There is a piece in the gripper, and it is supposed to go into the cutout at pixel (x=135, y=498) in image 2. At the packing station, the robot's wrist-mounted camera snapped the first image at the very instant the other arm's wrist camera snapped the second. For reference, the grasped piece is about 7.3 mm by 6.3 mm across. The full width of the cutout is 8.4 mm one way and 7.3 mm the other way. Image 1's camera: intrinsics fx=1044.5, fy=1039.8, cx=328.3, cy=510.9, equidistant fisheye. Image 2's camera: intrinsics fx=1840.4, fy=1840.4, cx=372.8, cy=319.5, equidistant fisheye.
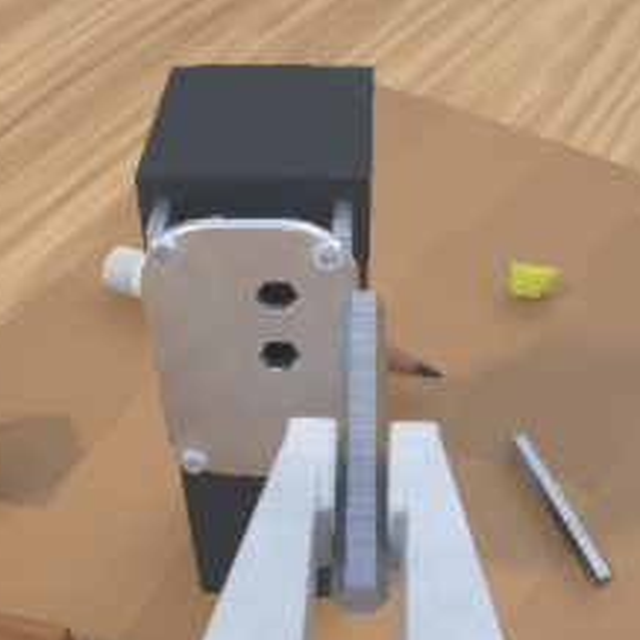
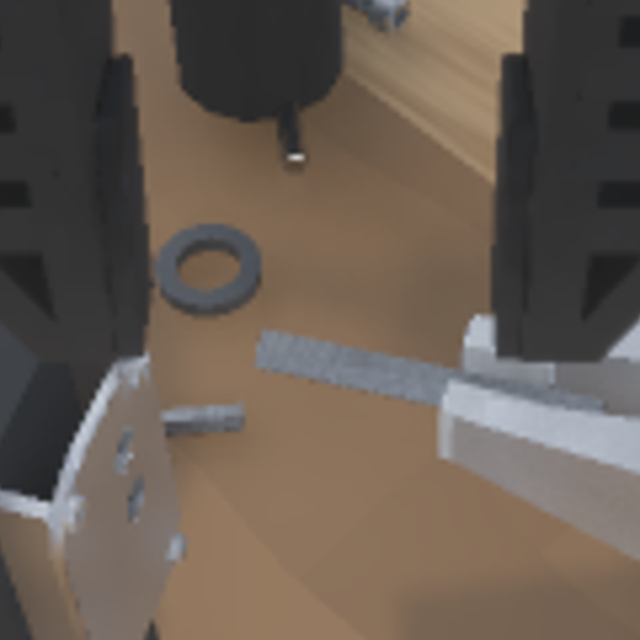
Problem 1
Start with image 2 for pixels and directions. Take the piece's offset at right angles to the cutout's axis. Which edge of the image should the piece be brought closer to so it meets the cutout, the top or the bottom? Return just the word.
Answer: bottom
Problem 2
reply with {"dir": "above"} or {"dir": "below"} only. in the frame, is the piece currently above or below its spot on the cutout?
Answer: {"dir": "above"}
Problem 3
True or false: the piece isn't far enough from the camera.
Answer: True
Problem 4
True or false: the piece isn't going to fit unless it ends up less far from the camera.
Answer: False
